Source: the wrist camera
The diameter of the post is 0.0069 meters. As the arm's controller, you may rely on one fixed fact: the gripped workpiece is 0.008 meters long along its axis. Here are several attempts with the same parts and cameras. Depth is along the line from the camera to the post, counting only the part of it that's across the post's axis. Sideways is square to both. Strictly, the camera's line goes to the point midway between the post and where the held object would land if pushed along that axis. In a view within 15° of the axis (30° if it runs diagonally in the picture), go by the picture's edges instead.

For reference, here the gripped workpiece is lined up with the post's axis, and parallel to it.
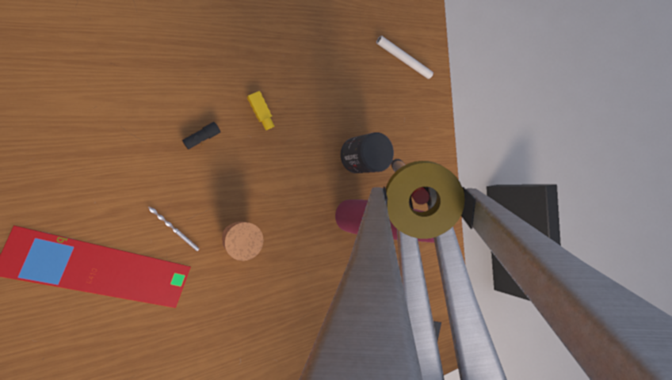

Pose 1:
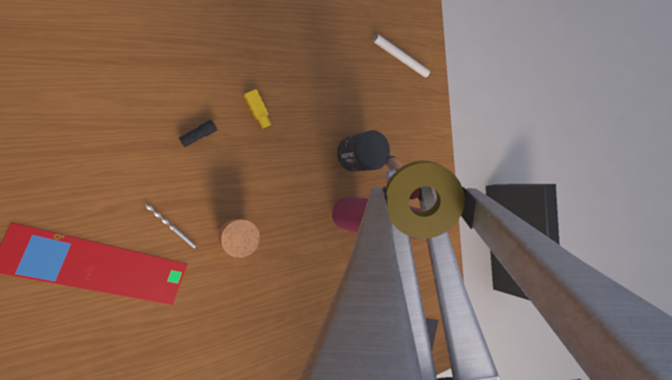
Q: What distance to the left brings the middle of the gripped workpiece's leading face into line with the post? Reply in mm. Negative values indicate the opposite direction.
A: 3.8
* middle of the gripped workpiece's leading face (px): (421, 197)

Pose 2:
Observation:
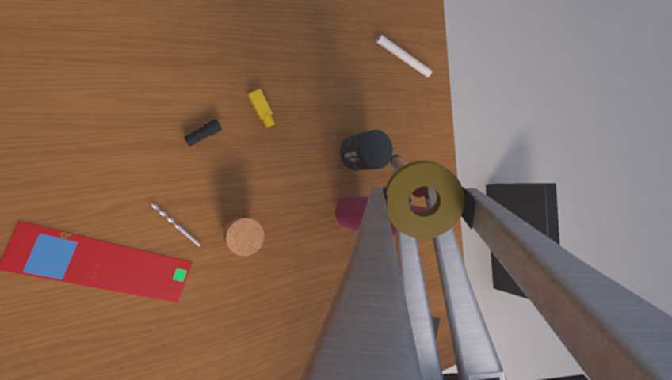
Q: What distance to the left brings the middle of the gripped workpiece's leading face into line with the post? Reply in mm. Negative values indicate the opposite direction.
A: 0.3
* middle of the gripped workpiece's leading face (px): (421, 197)

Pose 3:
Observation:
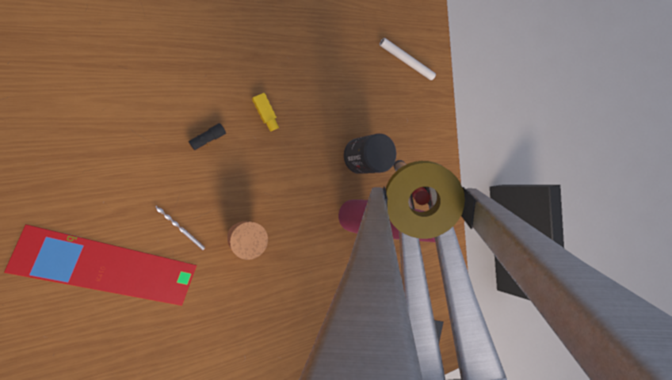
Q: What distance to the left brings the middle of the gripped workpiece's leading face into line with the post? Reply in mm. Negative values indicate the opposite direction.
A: -1.3
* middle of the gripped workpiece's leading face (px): (421, 197)

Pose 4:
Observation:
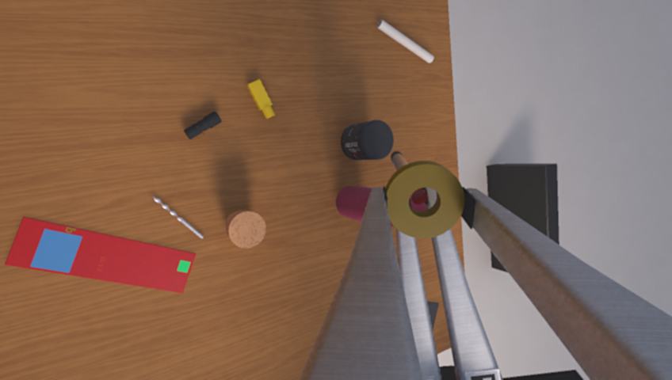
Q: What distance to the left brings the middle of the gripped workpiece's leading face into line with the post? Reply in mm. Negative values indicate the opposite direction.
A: 1.0
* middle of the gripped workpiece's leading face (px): (421, 196)

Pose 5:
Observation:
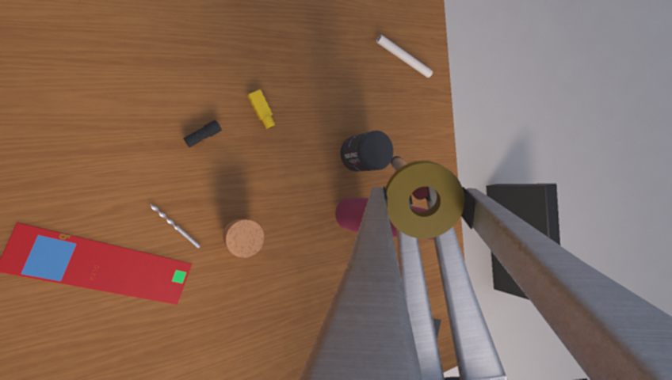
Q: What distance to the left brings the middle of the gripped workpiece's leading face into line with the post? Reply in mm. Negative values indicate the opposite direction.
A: 0.0
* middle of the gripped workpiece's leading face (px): (421, 197)

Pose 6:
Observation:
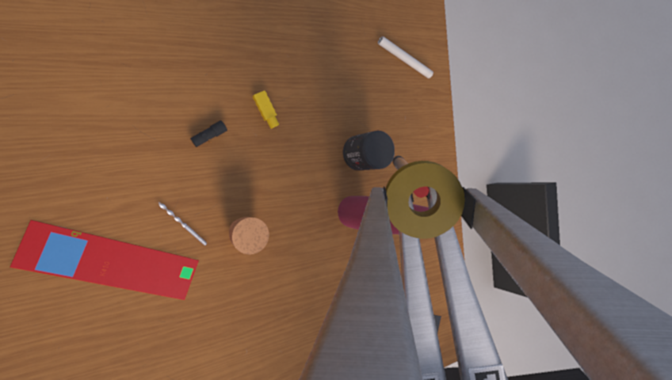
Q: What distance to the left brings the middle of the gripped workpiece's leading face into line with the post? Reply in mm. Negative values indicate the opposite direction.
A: -1.9
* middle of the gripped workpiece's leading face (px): (421, 197)

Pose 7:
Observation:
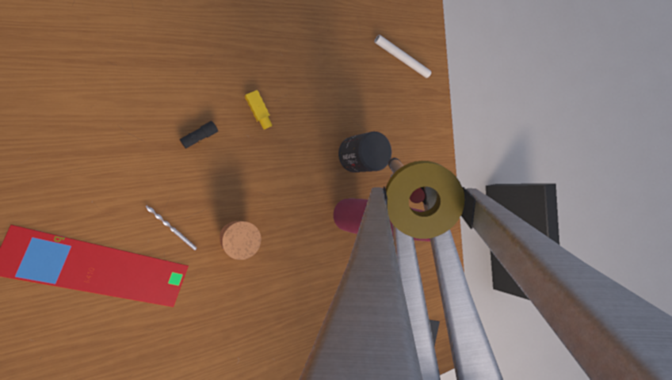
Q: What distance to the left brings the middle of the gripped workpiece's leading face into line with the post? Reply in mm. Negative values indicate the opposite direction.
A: 1.9
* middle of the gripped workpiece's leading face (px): (421, 197)
